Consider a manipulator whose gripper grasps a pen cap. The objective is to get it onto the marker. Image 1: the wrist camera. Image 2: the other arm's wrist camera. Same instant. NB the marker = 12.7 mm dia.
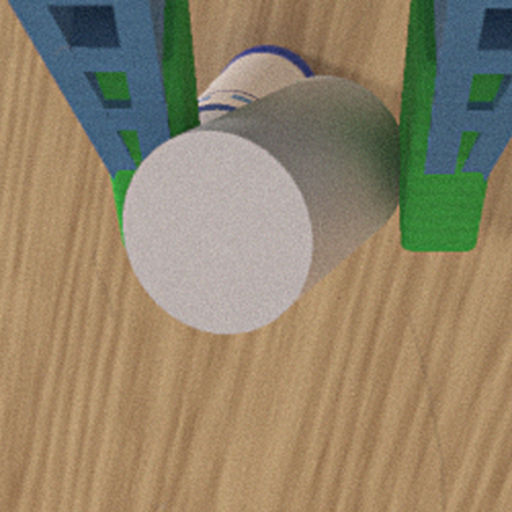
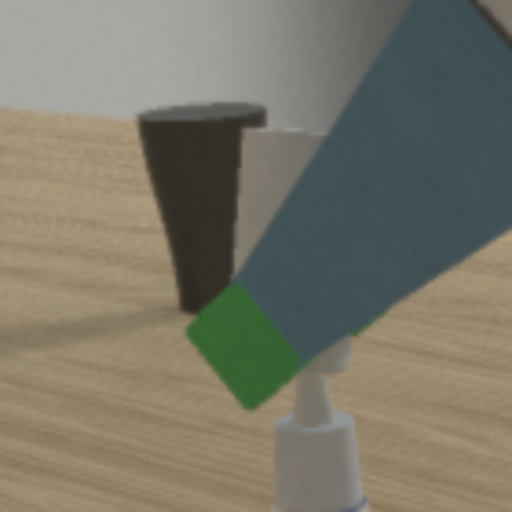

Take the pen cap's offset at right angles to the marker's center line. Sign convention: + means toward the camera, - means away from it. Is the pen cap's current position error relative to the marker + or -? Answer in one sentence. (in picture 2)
The error is +.
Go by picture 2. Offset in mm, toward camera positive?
16.7 mm
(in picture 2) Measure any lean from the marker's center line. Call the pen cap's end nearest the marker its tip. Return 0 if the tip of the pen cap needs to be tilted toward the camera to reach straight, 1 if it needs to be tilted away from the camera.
1
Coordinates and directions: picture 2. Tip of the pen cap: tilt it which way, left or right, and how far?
7° to the right
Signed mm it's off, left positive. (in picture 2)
3.0 mm
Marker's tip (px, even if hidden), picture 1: (185, 211)
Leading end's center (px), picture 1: (328, 162)
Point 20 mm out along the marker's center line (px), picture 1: (142, 268)
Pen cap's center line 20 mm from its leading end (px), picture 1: (262, 205)
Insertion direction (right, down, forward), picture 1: [0.12, -0.50, 0.86]
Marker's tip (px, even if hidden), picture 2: (310, 367)
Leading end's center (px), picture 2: (288, 366)
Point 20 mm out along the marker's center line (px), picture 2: (302, 229)
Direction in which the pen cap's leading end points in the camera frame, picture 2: [-0.07, 1.00, -0.02]
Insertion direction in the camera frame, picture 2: [0.06, 0.99, 0.11]
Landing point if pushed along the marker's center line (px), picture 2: (290, 400)
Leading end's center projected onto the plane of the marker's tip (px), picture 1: (333, 151)
